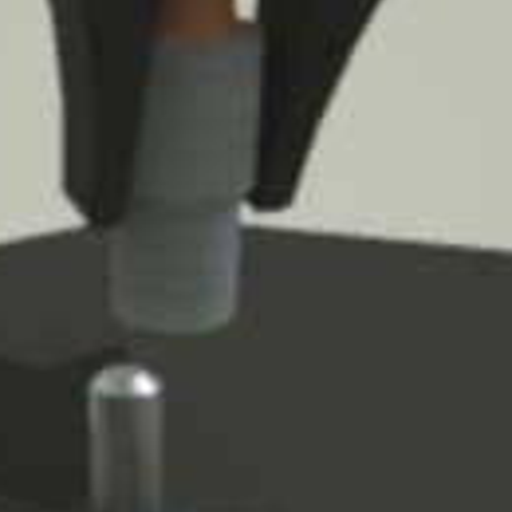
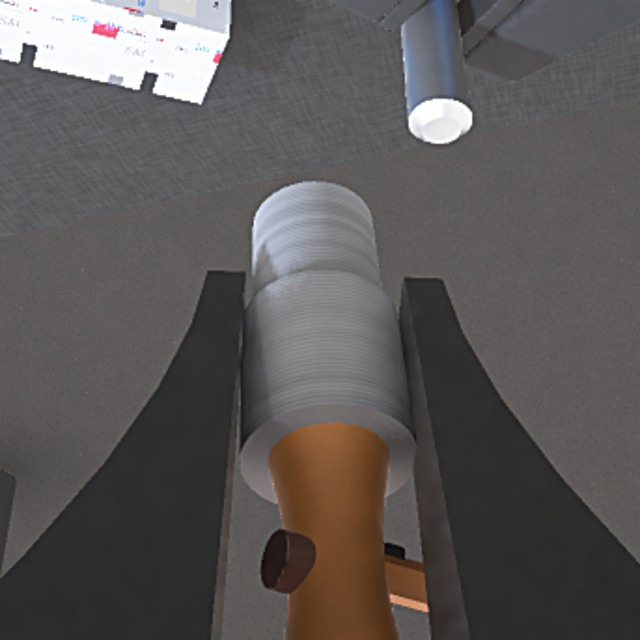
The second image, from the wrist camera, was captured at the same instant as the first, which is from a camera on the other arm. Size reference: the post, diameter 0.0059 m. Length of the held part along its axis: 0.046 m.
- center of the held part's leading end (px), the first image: (171, 308)
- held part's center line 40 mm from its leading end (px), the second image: (339, 620)
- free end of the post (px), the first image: (125, 372)
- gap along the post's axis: 1 mm
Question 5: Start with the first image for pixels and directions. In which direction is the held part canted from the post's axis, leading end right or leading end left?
left
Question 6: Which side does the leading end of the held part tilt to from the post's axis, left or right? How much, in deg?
left, 2.6 degrees
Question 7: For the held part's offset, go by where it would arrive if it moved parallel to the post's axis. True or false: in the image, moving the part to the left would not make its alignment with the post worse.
True
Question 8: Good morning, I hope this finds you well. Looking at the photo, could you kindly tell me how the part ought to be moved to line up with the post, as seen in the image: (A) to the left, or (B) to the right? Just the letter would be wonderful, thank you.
A
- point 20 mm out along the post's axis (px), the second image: (461, 320)
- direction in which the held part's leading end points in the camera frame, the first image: [-0.05, 0.92, 0.40]
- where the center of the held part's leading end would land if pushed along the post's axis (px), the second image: (312, 215)
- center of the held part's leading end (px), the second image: (312, 225)
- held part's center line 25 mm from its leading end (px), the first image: (184, 53)
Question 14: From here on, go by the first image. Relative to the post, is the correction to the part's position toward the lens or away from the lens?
Toward the lens
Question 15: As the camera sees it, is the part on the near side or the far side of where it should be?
the far side
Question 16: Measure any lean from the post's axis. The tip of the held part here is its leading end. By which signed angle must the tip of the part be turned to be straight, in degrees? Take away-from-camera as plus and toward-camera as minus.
-11.4°
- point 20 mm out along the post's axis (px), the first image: (122, 132)
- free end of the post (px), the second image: (441, 130)
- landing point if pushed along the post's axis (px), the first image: (172, 321)
